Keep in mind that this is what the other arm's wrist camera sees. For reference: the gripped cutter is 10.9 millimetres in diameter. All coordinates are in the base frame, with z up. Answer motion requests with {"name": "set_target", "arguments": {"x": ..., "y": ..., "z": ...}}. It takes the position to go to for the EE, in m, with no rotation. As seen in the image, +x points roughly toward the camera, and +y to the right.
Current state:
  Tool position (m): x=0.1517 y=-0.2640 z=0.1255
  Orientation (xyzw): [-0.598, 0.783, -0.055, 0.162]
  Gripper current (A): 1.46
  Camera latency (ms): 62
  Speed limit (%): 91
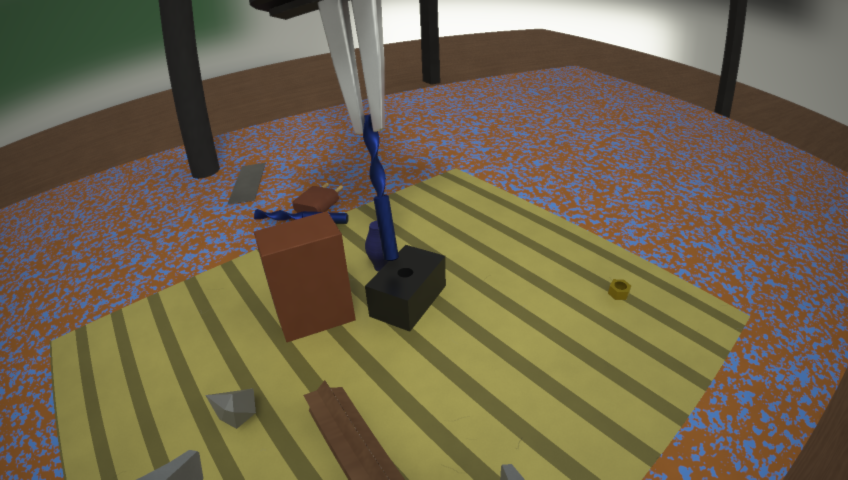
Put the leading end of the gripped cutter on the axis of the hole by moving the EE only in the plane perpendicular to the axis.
{"name": "set_target", "arguments": {"x": 0.1540, "y": -0.2548, "z": 0.1255}}

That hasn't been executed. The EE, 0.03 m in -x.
{"name": "set_target", "arguments": {"x": 0.1217, "y": -0.2640, "z": 0.1255}}
